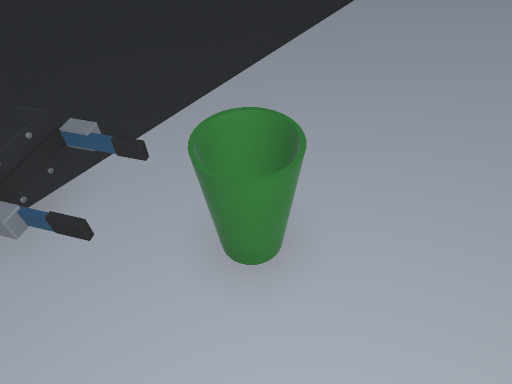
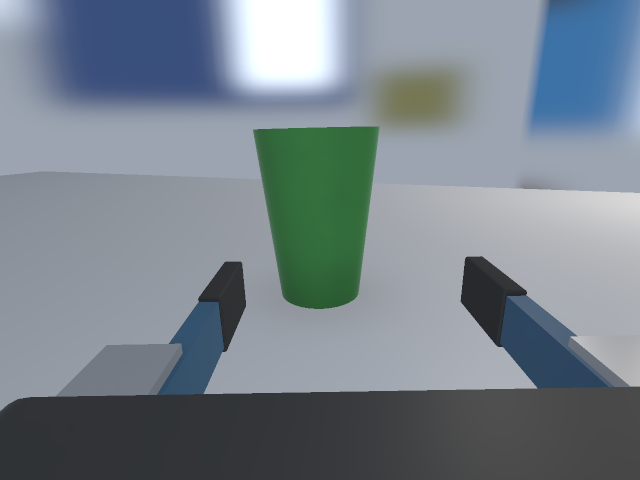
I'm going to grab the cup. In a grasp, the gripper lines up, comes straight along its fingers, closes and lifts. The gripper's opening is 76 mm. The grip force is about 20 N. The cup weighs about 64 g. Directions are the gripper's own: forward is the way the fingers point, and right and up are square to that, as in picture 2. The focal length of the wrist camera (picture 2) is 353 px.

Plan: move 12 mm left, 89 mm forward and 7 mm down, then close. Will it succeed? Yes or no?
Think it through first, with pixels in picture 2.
Open fingertips: (256, 234) and (384, 231)
Their height above the table: 41 mm
Way in: clear.
The fingers overlap it by 22 mm from their tips.
Width at the pads: 56 mm
Once gripped, the pads press on it about 20° from head-on.
Weight: about 64 g
Center of mass: (318, 217)
The pads can hold that.
Answer: Yes

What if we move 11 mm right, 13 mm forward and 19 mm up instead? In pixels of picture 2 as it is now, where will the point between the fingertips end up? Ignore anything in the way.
(381, 219)

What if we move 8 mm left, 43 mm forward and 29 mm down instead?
(327, 301)

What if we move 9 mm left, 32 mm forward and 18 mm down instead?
(326, 289)

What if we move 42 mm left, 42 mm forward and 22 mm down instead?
(258, 289)

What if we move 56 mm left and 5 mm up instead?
(190, 272)

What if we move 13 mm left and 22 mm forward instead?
(316, 261)

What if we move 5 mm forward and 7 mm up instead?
(351, 258)

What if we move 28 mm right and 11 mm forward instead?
(425, 268)
